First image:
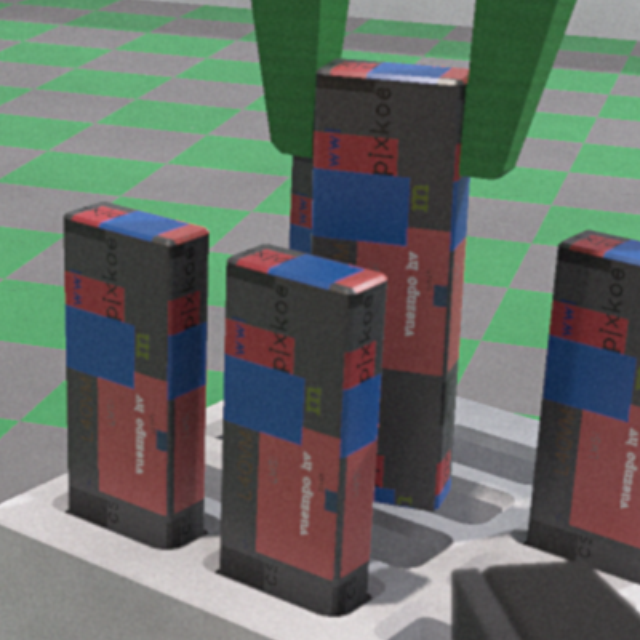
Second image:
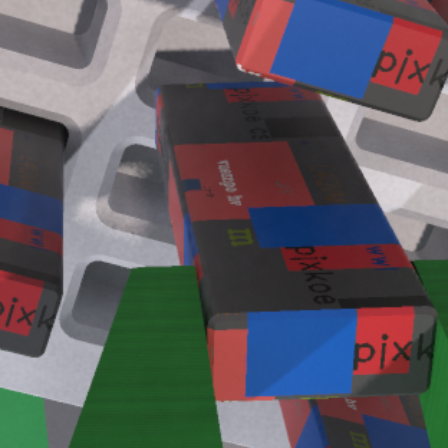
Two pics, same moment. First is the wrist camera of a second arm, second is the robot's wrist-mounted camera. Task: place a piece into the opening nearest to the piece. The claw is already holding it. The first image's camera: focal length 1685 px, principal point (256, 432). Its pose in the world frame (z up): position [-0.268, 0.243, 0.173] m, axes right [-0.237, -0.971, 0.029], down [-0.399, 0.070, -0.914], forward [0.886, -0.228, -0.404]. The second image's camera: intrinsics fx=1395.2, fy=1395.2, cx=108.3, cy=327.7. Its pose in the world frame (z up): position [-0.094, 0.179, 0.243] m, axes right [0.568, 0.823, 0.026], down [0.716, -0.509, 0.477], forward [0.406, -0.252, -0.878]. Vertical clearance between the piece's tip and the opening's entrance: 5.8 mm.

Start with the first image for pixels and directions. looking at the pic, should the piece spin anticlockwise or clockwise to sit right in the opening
clockwise
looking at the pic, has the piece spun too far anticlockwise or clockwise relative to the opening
anticlockwise
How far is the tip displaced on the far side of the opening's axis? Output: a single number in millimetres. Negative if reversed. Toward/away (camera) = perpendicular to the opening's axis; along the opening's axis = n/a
3.4
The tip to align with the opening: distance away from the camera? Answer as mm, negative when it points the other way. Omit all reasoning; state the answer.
-3.4
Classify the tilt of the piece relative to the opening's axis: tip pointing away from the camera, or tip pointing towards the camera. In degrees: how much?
0°
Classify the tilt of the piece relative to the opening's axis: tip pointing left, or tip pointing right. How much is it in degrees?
Right, 1°
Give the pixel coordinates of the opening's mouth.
(365, 529)
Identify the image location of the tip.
(377, 491)
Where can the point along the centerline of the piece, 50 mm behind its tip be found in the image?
(390, 205)
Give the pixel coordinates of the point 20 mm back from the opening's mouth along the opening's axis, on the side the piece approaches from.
(372, 421)
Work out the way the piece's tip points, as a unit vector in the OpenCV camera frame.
[-0.01, 0.92, 0.40]
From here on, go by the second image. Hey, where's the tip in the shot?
(234, 115)
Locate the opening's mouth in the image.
(236, 77)
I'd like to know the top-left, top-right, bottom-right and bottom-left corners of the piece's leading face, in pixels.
(159, 87), (311, 82), (307, 142), (159, 147)
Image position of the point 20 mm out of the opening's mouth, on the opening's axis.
(251, 124)
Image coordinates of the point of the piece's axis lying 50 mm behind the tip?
(288, 264)
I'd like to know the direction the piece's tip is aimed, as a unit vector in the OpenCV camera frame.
[-0.05, -0.48, 0.88]
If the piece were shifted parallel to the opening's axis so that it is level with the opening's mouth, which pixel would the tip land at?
(230, 102)
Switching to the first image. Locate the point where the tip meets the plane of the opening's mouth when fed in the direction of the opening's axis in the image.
(375, 521)
